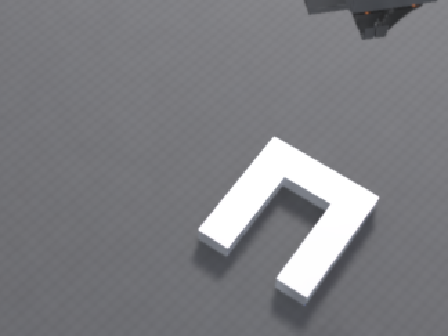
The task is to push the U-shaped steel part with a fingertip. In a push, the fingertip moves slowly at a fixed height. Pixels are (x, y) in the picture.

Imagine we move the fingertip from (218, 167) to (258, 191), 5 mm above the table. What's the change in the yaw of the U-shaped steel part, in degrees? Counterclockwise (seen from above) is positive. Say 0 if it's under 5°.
0
